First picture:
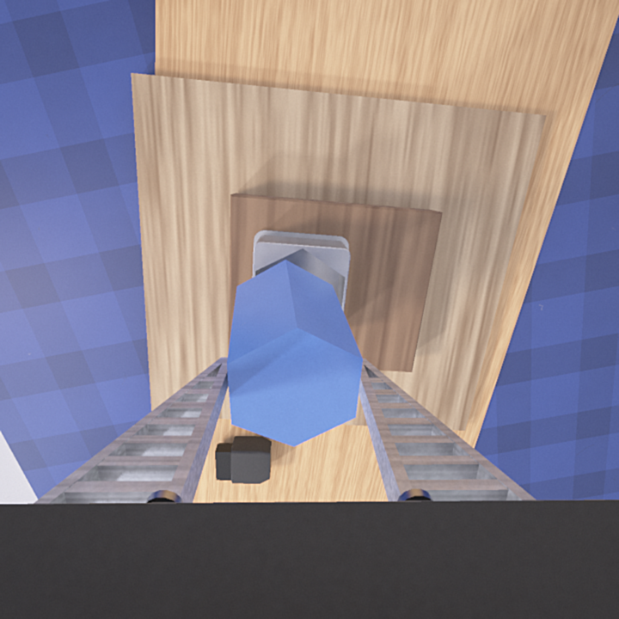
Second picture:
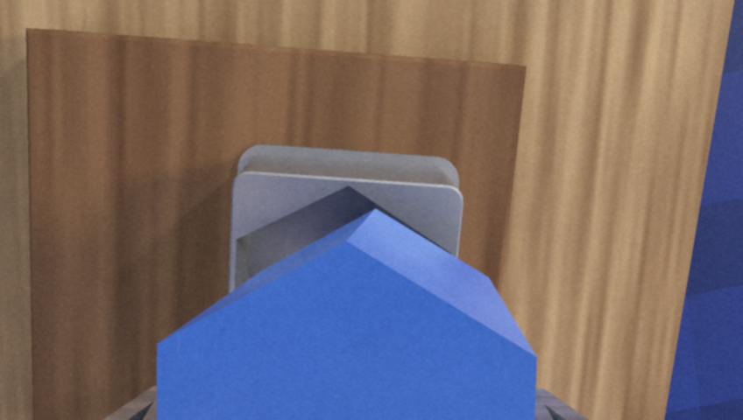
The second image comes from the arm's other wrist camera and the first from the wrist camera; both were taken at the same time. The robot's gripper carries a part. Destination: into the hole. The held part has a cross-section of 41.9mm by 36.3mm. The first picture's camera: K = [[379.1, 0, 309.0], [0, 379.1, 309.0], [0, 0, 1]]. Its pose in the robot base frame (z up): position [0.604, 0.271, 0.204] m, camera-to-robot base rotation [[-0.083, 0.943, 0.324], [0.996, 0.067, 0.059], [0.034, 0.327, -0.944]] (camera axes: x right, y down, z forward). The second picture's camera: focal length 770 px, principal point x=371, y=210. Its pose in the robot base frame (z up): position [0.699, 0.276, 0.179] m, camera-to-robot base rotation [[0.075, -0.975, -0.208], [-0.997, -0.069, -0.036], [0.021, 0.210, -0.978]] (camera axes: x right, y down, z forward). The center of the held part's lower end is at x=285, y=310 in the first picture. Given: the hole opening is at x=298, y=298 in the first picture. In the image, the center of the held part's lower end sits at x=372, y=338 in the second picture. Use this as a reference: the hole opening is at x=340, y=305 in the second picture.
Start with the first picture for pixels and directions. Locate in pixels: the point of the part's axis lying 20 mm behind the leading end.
x=288, y=336
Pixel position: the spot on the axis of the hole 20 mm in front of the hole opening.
x=299, y=314
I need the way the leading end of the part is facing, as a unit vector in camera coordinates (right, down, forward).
[-0.11, -0.46, 0.88]
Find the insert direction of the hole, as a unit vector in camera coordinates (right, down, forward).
[-0.03, -0.33, 0.94]
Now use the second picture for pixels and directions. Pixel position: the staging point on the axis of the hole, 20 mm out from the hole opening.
x=338, y=348
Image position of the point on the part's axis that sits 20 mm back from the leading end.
x=364, y=372
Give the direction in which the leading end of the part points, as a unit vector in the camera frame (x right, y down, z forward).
[0.06, -0.06, 1.00]
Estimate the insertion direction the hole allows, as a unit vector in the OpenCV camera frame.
[-0.02, -0.21, 0.98]
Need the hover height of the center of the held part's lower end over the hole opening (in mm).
15.4
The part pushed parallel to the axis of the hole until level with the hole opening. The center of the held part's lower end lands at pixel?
x=370, y=306
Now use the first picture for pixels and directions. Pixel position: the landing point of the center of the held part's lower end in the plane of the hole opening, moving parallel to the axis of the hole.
x=286, y=298
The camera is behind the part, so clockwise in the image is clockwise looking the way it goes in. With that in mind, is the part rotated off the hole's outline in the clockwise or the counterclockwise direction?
It's rotated off in the counterclockwise direction.
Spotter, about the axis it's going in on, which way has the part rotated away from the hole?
Counterclockwise
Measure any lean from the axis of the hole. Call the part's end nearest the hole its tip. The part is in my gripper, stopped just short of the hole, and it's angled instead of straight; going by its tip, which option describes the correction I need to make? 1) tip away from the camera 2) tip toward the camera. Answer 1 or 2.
1
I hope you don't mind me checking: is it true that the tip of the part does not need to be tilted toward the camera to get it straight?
Yes
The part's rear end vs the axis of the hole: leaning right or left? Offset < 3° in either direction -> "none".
Right
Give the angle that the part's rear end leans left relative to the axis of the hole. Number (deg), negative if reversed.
-5
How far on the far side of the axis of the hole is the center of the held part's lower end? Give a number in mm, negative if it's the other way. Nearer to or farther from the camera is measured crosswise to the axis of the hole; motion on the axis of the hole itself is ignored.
-0.1
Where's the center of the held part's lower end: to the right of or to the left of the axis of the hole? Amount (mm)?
5.5 mm left
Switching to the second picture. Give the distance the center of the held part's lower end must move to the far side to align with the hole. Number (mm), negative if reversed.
-0.3
